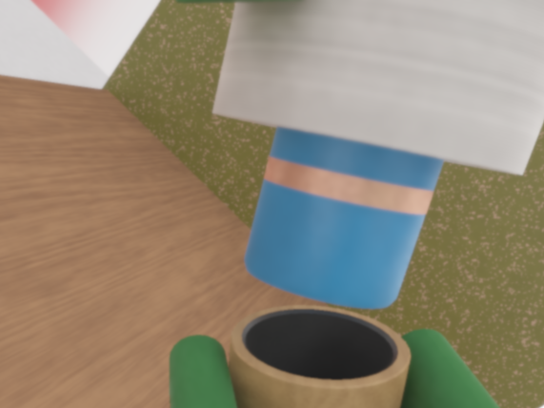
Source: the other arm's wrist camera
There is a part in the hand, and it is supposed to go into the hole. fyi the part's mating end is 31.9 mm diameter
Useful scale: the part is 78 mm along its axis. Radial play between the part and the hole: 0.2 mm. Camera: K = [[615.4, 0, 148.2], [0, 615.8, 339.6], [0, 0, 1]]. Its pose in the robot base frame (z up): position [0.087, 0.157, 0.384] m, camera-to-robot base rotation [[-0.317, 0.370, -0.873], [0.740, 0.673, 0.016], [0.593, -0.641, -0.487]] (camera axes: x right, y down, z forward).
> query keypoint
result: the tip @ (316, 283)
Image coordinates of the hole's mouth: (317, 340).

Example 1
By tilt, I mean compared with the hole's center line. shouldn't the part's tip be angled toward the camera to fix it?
no
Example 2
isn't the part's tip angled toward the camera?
yes
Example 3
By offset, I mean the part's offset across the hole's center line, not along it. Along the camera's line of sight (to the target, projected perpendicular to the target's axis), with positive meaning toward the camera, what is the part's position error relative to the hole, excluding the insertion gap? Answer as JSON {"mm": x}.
{"mm": 2.4}
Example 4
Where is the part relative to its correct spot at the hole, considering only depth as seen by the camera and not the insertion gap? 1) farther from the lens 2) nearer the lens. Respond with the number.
2
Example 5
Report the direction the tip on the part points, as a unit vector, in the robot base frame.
[0.10, 0.49, -0.87]
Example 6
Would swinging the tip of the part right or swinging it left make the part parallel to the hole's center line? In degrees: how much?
Right, 9°
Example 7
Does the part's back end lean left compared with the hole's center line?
No
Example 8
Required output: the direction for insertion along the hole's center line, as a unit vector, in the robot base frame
[-0.08, 0.61, -0.79]
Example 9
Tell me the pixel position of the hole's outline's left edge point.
(246, 332)
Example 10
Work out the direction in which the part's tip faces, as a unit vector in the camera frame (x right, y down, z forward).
[-0.19, 0.92, 0.35]
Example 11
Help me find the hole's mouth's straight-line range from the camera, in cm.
14.3 cm
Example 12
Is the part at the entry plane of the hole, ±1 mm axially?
No
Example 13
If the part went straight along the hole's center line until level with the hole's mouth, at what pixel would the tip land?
(309, 344)
